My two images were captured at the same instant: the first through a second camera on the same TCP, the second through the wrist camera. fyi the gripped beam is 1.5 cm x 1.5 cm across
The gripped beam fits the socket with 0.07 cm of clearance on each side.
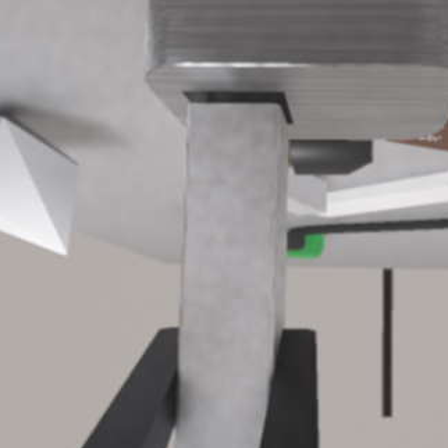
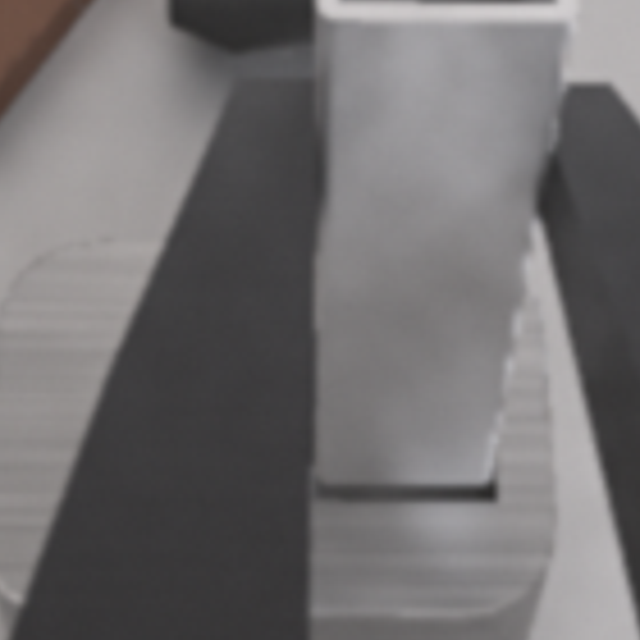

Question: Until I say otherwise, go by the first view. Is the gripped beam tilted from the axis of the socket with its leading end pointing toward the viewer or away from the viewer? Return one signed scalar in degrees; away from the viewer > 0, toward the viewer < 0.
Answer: 0
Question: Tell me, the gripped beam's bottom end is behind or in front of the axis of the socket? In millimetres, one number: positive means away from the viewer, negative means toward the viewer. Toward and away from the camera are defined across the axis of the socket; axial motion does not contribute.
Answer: 0
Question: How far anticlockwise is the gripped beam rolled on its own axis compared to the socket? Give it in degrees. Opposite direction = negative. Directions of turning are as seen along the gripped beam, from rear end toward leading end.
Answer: 0
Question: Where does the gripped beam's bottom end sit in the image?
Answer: (241, 118)
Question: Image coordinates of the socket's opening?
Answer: (242, 109)
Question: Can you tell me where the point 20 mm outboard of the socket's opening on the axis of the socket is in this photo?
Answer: (238, 223)
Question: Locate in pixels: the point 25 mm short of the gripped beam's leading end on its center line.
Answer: (237, 262)
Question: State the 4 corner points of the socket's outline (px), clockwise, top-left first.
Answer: (181, 91), (284, 91), (294, 124), (207, 124)
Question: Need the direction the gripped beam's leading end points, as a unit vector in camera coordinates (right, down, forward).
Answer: [0.01, -0.99, 0.11]
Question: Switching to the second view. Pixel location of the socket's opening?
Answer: (401, 413)
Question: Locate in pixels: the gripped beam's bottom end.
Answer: (402, 403)
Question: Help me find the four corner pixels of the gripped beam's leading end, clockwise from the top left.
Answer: (318, 326), (484, 328), (492, 484), (316, 484)
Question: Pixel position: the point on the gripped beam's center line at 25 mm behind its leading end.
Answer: (415, 259)
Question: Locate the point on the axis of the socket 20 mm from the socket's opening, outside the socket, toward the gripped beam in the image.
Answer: (411, 303)
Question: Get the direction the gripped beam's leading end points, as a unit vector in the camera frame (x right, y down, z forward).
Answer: [-0.02, 0.60, 0.80]
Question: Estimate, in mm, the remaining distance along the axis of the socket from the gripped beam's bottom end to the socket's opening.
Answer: 2 mm
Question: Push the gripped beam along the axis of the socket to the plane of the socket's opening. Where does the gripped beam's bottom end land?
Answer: (401, 412)
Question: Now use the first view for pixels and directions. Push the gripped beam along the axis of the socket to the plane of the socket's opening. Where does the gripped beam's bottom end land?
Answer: (242, 109)
